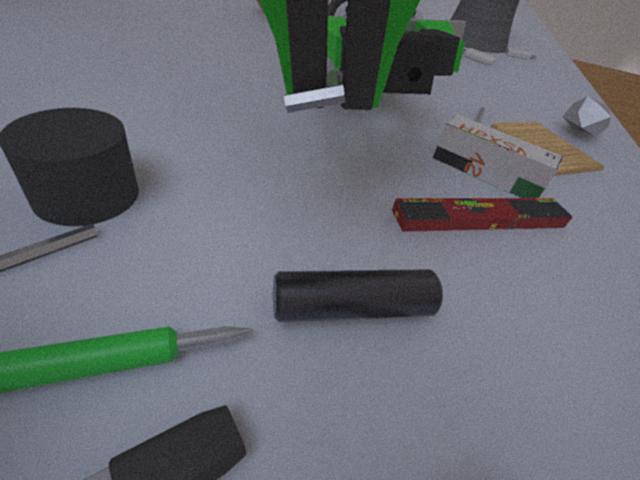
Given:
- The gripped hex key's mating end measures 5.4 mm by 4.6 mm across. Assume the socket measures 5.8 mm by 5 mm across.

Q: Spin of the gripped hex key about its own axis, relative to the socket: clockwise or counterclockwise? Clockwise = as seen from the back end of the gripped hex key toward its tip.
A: counterclockwise
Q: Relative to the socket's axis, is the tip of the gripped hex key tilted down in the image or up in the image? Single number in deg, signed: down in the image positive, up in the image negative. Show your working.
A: Tip at [333, 76]
30 mm back along its center line: [334, 89]
If it were straight, that would be at [333, 95]
The difference has a component of 5.8 px up in the image
At about 3.4 px/mm, that's 5.8 / 3.4 = 1.7 mm
Its back end leans asin(1.7 / 30) = 3° that way, so its tip points down in the image
Final answer: 3
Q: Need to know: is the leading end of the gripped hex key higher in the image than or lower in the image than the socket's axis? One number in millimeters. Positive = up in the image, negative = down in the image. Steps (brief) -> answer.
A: Tip at [333, 76], socket at [414, 74]
Gap along the axis ≈ 2.8 mm
Pushed straight in, it lands at [332, 75]
Its miss has a component of 1.1 px down in the image
Scale that way ≈ 2.82 px/mm
Offset = 1.1 / 2.82 = 0.4 mm
Final answer: -0.4
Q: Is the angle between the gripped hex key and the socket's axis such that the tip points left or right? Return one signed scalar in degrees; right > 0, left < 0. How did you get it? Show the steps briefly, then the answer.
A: Tip at [333, 76]
30 mm back along its center line: [334, 89]
If it were straight, that would be at [333, 95]
The difference has a component of 0.4 px right
At about 3.23 px/mm, that's 0.4 / 3.23 = 0.1 mm
Its back end leans asin(0.1 / 30) = 0° that way
Final answer: 0
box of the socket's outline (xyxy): [407, 67, 421, 81]
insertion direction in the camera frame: [0.02, -0.56, 0.83]
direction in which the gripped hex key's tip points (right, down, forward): [0.02, -0.51, 0.86]
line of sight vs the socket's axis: 15°
